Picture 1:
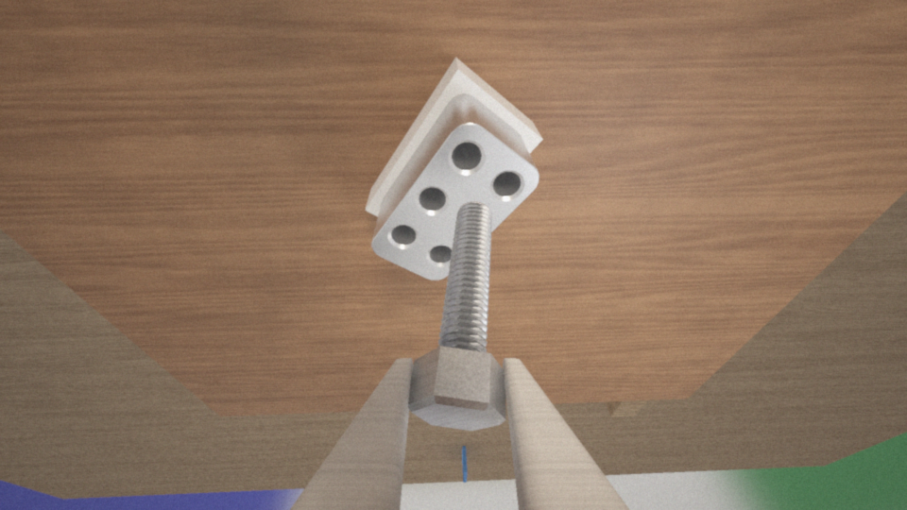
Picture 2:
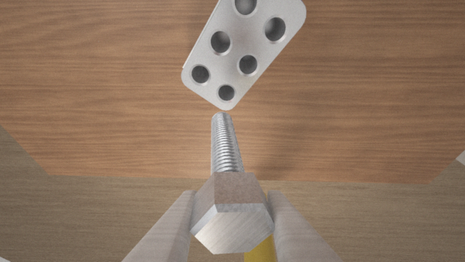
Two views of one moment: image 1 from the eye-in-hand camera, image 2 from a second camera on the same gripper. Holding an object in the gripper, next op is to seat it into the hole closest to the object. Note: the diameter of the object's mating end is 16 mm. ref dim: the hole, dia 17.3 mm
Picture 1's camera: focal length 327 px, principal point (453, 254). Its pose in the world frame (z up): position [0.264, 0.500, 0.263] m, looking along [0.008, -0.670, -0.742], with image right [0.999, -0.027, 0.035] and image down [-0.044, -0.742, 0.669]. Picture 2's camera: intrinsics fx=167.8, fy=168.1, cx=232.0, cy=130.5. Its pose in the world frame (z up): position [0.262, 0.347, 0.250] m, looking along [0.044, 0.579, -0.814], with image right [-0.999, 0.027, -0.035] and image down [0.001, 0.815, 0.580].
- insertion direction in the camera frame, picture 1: [-0.04, -0.67, 0.74]
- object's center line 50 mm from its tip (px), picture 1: (465, 309)
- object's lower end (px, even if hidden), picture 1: (474, 214)
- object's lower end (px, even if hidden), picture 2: (221, 120)
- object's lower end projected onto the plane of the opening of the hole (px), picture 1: (466, 160)
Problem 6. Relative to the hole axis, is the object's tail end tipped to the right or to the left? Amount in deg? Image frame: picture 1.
left, 9°
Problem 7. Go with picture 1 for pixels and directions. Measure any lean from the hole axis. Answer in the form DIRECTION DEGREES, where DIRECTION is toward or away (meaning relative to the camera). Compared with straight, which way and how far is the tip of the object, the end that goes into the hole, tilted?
toward 6
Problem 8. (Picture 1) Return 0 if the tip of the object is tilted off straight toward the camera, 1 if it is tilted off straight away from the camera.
0
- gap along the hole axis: 53.9 mm
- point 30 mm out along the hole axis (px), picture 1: (470, 184)
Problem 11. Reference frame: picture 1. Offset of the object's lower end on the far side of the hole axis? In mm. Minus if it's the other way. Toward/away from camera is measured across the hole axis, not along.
1.1
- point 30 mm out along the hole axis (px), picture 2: (224, 107)
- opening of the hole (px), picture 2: (226, 93)
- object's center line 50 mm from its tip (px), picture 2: (226, 162)
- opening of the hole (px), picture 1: (466, 158)
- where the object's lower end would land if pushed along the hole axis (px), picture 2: (226, 92)
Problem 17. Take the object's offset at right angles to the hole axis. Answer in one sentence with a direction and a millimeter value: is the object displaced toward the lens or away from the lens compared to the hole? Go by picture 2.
It is displaced 1.1 mm toward the lens.
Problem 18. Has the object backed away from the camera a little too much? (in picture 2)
No
